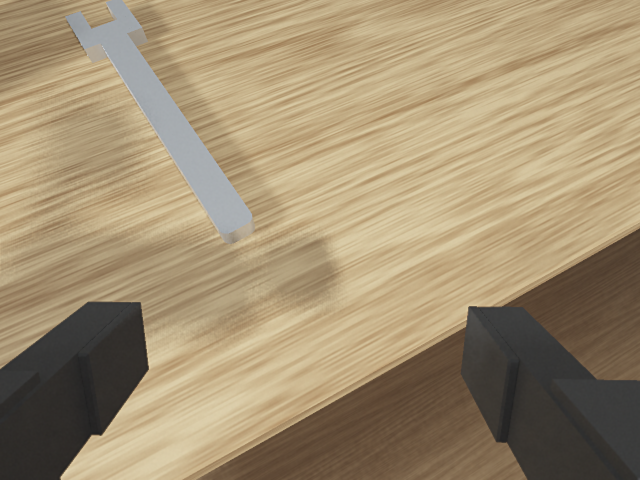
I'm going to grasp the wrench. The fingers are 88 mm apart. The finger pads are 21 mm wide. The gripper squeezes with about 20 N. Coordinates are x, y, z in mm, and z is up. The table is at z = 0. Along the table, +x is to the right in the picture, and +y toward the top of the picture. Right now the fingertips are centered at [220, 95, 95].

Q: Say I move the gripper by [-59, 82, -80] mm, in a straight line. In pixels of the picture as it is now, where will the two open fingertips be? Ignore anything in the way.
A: [122, 229] and [285, 230]

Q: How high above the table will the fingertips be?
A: 15 mm

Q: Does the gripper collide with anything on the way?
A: No
